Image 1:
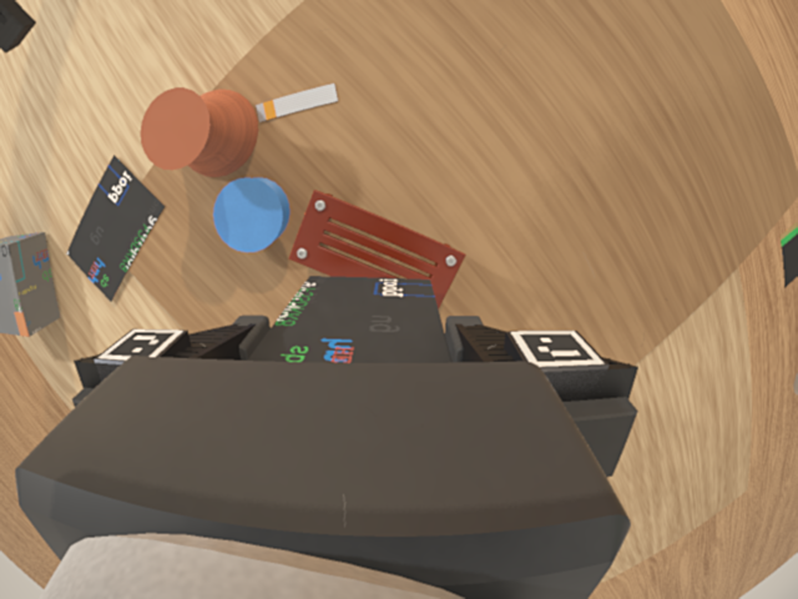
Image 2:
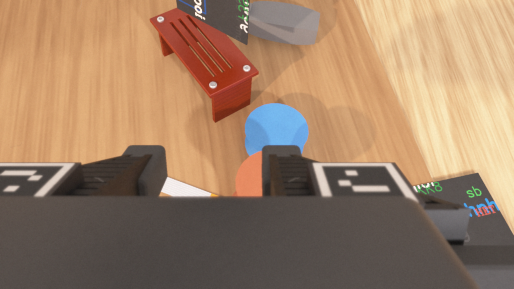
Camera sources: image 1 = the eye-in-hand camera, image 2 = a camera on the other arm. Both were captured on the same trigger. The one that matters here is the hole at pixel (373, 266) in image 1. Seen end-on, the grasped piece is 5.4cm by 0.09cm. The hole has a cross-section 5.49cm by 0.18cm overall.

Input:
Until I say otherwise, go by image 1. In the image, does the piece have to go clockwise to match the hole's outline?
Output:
Yes.

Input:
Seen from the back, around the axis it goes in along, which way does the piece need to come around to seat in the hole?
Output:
Clockwise

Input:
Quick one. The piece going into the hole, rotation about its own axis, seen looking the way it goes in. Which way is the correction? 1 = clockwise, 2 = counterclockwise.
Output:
1

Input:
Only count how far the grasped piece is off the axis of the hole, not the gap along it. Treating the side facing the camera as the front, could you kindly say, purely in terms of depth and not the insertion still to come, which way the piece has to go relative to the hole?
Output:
Toward the front

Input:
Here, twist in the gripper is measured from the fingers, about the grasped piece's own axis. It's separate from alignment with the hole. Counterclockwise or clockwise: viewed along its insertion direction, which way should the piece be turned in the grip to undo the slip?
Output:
It should be turned counterclockwise in the grip.
